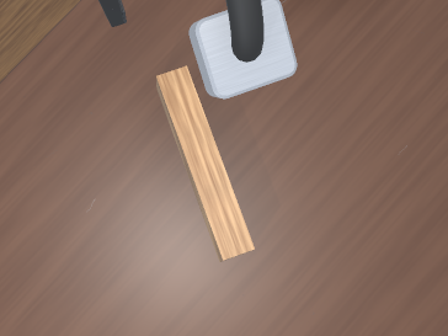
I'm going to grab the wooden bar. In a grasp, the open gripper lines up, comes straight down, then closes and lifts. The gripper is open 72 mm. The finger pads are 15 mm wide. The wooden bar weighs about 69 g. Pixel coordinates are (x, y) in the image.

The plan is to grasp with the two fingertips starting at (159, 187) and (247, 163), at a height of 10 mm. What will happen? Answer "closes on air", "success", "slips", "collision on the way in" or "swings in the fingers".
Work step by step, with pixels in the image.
Way in: clear.
The fingers overlap it by 20 mm from their tips.
Width at the pads: 25 mm
Once gripped, the pads press on it head-on.
Weight: about 69 g
Center of mass: (203, 165), 7 mm horizontally from the middle of where it's gripped
The pads can hold that.
Answer: success
